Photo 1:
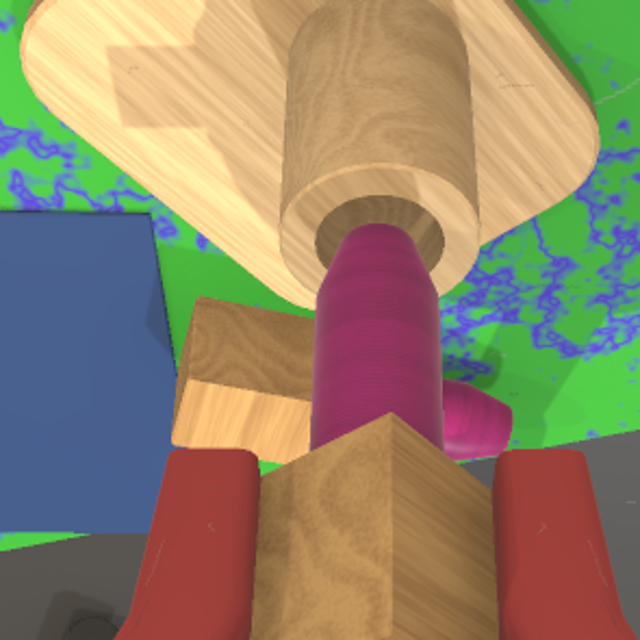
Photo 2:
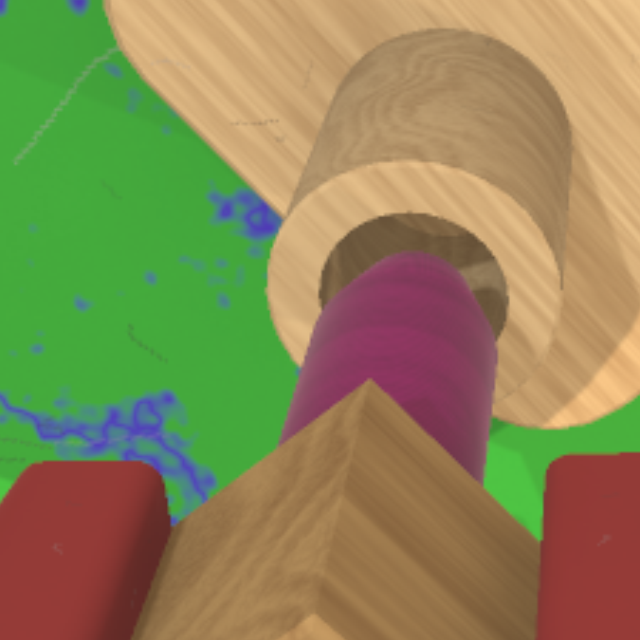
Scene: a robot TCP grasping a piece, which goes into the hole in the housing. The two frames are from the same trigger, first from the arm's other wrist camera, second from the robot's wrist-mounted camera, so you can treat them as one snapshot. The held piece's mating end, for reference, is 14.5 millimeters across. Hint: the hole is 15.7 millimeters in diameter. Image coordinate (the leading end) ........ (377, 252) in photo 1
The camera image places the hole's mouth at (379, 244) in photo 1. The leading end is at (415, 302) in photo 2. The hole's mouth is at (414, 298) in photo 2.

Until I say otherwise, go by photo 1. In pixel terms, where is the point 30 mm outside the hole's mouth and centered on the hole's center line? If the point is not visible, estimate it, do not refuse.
(381, 443)
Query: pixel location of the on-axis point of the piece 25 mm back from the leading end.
(377, 415)
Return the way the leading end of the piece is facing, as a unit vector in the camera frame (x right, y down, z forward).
[0.00, -0.84, 0.55]
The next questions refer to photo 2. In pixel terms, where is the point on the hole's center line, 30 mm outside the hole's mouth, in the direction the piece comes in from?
(367, 499)
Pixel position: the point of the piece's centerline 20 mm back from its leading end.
(388, 430)
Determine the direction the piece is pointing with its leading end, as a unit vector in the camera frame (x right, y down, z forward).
[-0.03, -0.47, 0.88]
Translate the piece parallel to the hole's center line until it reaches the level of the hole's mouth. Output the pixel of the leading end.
(416, 296)
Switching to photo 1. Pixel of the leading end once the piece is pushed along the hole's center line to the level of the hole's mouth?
(377, 245)
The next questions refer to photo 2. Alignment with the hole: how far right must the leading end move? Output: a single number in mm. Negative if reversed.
-0.2
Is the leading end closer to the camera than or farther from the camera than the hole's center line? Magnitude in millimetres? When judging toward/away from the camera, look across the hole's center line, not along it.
0.2 mm closer
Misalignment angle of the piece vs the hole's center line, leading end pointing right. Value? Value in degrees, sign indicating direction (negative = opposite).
-0.5
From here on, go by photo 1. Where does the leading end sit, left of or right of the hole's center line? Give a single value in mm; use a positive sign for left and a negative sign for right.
0.2
